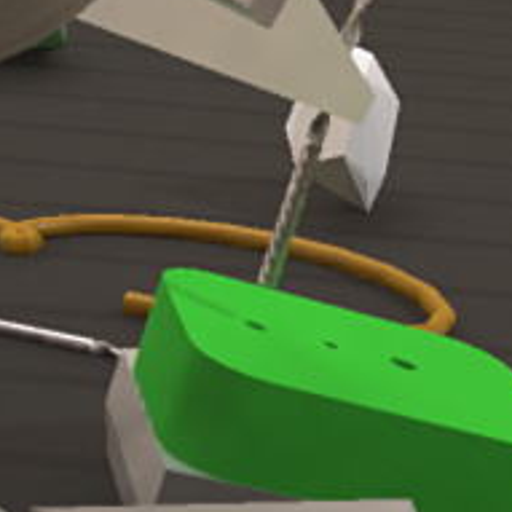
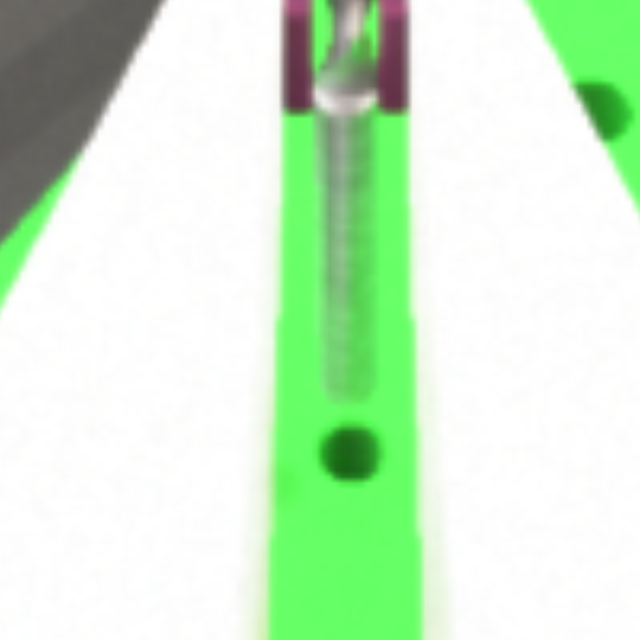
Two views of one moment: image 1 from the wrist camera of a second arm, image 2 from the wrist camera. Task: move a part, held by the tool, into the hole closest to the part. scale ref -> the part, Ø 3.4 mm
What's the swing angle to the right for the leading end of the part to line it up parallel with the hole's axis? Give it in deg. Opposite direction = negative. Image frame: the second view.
0
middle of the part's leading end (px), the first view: (266, 285)
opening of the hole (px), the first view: (255, 325)
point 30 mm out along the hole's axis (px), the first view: (309, 166)
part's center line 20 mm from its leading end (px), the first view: (302, 178)
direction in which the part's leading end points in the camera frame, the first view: [-0.34, 0.88, 0.33]
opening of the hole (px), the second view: (351, 450)
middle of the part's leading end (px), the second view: (348, 384)
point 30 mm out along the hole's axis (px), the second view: (351, 127)
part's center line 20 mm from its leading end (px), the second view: (346, 164)
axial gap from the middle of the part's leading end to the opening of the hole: 7.7 mm
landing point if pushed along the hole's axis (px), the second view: (348, 459)
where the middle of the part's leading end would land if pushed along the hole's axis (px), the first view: (252, 325)
